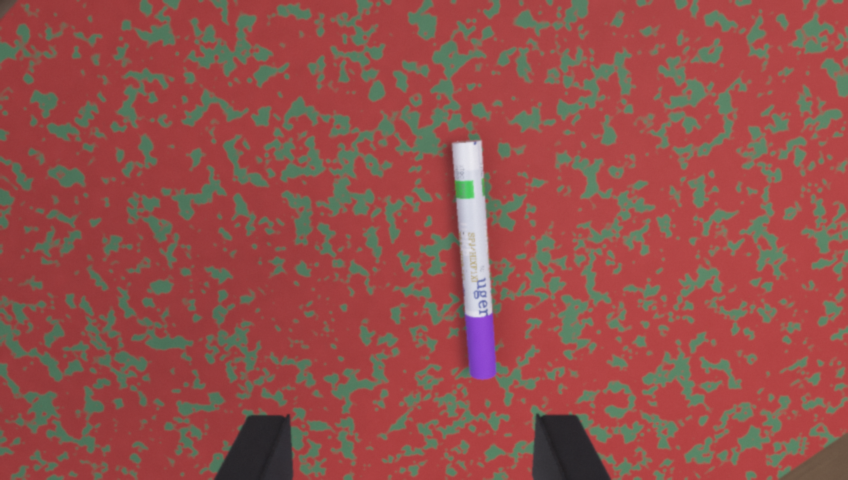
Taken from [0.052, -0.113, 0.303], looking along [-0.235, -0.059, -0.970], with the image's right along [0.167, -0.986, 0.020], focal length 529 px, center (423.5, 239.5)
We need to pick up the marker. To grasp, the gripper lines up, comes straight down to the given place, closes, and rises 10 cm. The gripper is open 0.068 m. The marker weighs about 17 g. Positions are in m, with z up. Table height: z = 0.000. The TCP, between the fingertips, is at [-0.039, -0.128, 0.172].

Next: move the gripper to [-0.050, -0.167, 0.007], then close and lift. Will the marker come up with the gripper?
Yes

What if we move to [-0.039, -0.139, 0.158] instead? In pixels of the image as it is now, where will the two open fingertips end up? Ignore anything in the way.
[335, 422] and [556, 422]

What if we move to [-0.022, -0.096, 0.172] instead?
[180, 373] and [432, 373]
